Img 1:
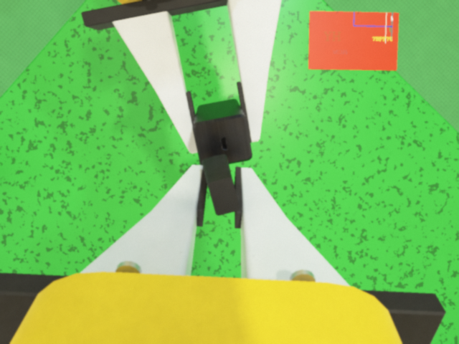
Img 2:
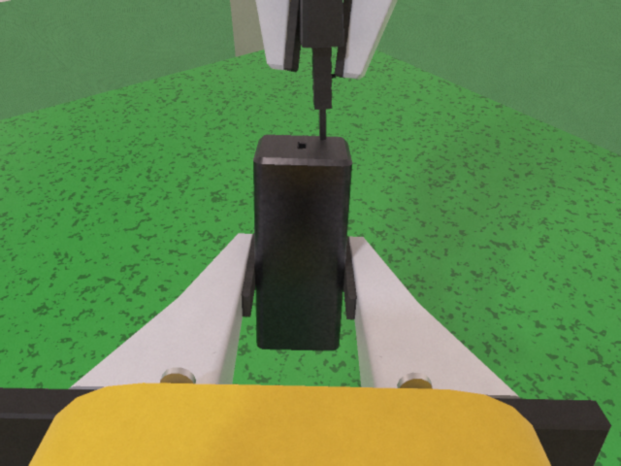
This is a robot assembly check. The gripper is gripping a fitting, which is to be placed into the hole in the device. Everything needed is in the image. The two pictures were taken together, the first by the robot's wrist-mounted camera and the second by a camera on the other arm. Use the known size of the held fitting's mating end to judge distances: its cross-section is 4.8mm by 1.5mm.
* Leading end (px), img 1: (214, 160)
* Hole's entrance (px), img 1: (223, 143)
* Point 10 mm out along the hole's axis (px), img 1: (224, 150)
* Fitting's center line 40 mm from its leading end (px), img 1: (221, 189)
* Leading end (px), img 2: (322, 137)
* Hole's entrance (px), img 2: (302, 145)
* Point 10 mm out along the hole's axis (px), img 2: (303, 101)
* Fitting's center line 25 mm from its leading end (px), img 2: (321, 27)
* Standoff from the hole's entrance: 0.0003 m
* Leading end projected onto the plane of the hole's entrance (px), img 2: (322, 138)
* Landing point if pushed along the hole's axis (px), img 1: (214, 160)

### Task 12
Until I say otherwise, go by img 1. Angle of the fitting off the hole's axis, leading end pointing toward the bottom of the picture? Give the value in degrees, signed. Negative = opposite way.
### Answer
3

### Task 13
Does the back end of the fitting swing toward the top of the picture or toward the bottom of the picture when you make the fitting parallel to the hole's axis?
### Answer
Down

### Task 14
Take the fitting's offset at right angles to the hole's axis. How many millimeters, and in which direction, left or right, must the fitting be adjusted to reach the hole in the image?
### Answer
3.8 mm, right

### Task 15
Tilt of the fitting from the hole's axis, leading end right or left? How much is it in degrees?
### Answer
Left, 3°

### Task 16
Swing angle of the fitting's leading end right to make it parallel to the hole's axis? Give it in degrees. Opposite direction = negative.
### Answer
3

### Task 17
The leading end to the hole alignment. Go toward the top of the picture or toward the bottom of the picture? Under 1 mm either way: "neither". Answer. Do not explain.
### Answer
Up

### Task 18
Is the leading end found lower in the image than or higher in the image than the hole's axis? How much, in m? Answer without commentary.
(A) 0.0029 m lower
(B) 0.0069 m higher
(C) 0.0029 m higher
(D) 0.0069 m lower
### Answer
D
